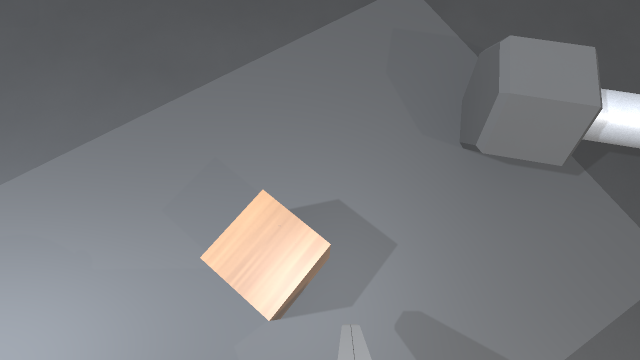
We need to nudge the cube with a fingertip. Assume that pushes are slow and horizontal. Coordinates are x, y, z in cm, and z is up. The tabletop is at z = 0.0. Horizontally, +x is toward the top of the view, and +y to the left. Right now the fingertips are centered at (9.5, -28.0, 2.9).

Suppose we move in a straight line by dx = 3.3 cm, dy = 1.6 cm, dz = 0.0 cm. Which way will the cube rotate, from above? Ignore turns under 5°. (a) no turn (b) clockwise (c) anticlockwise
c

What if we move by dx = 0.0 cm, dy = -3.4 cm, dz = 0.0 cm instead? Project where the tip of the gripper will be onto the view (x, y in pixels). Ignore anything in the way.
(440, 331)

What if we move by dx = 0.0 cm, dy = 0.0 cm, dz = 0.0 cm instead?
(350, 331)

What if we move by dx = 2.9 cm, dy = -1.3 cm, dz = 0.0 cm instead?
(381, 253)

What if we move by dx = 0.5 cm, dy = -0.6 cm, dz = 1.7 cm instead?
(370, 317)

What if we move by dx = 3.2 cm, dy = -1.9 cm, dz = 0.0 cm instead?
(395, 246)
